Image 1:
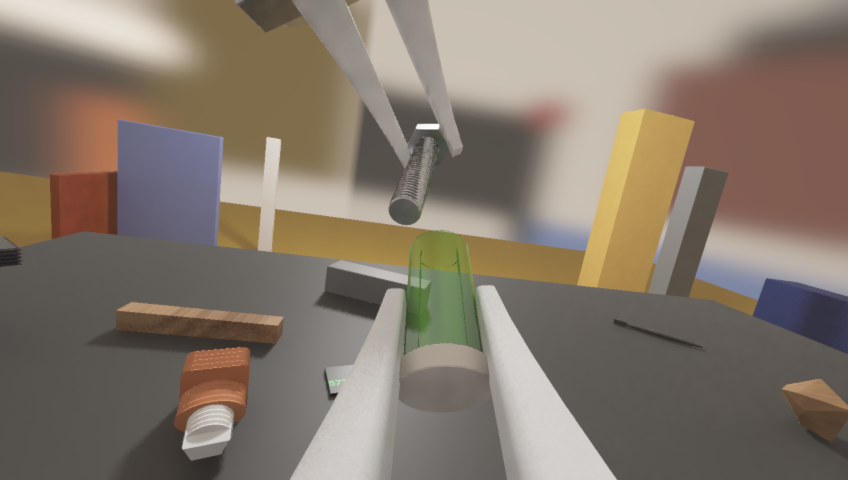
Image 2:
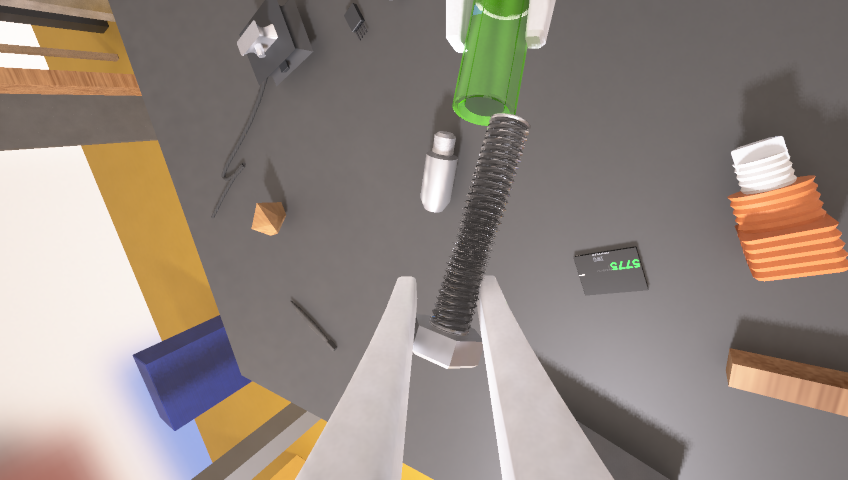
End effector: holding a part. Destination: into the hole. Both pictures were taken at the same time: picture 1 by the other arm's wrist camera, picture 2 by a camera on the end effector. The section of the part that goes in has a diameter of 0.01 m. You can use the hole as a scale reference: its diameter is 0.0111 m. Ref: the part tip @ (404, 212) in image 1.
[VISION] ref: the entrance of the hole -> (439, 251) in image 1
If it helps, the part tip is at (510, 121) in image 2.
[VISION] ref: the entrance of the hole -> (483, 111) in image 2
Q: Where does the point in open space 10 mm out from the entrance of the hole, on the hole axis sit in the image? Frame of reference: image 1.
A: (438, 230)
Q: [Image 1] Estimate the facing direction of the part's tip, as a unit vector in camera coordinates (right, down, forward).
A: [-0.11, 0.58, -0.81]
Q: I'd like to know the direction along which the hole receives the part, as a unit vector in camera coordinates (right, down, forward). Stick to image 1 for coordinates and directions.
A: [0.02, 0.65, -0.76]
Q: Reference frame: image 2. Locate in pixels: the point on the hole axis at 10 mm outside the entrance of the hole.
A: (476, 146)
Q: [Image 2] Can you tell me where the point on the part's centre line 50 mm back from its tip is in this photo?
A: (449, 326)
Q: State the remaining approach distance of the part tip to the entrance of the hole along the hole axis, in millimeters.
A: 7.5 mm
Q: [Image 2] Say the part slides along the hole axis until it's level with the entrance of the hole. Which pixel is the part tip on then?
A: (515, 91)
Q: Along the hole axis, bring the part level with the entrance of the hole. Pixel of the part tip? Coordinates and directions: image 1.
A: (403, 228)
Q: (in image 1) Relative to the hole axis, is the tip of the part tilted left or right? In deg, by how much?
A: left, 8 degrees
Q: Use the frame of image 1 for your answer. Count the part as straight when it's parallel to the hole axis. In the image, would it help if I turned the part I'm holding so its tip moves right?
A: Yes
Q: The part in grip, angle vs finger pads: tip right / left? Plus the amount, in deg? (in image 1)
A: left, 18 degrees
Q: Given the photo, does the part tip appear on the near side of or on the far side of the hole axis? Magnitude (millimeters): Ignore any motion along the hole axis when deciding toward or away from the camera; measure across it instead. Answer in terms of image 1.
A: near side, 8.6 mm
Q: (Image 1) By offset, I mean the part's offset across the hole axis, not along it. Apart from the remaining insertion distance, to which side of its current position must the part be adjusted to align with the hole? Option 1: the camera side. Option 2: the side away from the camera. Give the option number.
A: 2
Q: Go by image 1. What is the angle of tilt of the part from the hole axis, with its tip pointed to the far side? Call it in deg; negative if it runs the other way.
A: -4
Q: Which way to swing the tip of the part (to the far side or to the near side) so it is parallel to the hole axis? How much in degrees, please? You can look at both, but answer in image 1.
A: far side, 4 degrees
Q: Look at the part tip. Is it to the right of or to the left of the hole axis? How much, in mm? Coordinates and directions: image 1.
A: left, 10.3 mm
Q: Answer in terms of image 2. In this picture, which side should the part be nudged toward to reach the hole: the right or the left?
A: It should be nudged toward the left.
